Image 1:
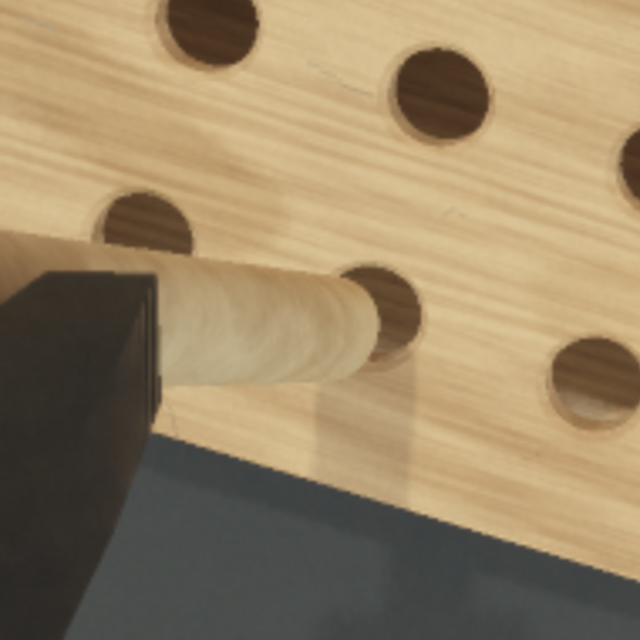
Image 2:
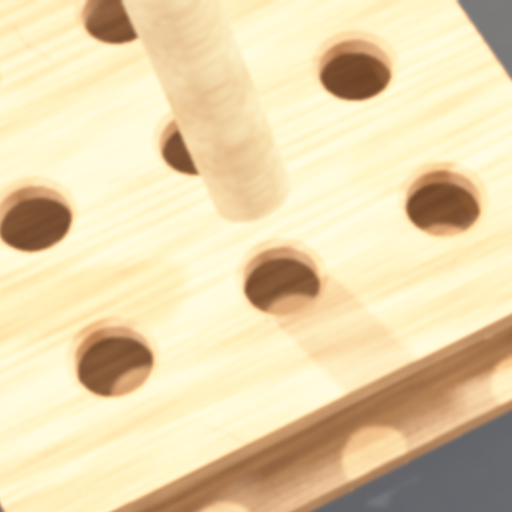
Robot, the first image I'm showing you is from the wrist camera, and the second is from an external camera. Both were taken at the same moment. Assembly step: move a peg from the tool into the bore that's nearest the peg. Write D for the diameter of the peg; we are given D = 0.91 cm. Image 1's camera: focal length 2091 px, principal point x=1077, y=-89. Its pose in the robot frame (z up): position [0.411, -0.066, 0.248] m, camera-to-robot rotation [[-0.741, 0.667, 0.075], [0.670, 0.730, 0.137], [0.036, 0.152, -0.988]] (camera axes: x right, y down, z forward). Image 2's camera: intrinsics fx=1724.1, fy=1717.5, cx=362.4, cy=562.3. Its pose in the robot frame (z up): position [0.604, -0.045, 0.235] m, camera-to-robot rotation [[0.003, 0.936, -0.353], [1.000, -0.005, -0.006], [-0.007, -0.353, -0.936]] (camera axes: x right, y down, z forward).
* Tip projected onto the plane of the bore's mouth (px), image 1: x=371, y=278
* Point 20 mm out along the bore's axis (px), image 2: x=271, y=183
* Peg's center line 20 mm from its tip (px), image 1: x=250, y=324
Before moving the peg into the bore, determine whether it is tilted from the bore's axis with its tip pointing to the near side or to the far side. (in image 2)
Near side
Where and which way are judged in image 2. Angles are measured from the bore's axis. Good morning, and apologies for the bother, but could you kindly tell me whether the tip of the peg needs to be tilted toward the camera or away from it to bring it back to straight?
Away
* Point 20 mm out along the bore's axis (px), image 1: x=298, y=397
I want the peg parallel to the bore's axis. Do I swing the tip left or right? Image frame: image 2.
Left
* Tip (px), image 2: x=253, y=193
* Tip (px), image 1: x=325, y=328
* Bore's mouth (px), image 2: x=281, y=277
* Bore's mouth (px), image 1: x=368, y=316
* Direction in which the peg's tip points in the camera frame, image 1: [-0.06, 0.21, 0.98]
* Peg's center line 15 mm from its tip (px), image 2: x=209, y=88
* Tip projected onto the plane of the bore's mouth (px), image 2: x=260, y=256
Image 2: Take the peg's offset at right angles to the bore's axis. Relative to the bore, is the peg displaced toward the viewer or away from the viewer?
Away from the viewer
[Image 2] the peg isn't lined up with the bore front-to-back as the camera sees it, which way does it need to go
forward, toward the camera
